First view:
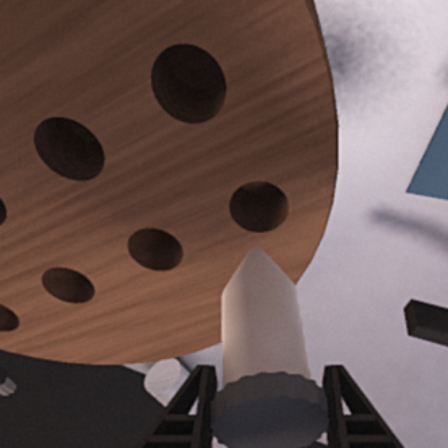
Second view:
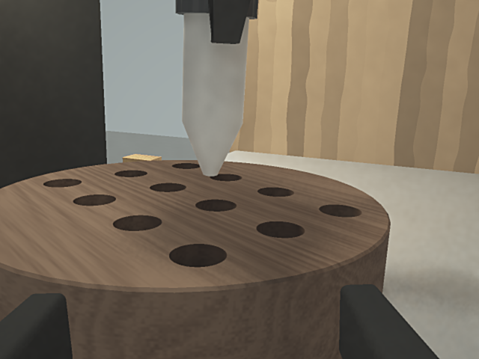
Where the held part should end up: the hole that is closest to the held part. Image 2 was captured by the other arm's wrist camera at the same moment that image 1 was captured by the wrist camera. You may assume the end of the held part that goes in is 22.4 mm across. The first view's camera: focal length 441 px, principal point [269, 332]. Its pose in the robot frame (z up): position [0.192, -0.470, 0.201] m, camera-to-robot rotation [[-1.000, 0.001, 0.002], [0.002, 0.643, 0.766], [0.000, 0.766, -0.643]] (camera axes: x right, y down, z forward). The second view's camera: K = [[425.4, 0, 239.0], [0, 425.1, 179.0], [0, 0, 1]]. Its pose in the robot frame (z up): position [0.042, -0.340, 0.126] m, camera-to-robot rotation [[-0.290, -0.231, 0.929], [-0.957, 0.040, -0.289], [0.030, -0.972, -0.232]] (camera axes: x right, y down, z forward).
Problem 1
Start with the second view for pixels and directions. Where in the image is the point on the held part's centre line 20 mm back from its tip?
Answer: [212, 122]
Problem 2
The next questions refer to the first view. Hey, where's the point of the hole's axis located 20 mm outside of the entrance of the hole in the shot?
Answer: [258, 241]
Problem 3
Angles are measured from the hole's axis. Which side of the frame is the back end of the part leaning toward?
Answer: Right
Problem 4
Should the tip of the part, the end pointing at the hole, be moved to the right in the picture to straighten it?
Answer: Yes
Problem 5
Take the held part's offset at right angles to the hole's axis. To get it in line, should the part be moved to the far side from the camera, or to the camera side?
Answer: To the far side from the camera, 4 mm.
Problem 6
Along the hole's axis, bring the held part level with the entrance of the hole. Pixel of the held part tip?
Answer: [258, 197]
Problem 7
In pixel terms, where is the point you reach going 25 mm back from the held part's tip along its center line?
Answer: [261, 310]
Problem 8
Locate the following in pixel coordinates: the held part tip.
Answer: [256, 254]
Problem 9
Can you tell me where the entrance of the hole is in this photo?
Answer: [259, 208]
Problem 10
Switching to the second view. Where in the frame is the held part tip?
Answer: [210, 174]
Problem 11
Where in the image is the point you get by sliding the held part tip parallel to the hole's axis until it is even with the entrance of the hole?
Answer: [209, 253]
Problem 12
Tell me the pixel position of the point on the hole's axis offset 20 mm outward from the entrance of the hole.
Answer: [198, 206]
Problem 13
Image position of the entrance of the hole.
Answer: [198, 254]
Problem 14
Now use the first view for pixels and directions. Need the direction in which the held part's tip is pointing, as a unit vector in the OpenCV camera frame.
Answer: [-0.07, -0.76, 0.65]
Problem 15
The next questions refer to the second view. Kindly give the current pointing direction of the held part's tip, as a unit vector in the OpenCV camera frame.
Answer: [-0.06, 0.95, 0.30]
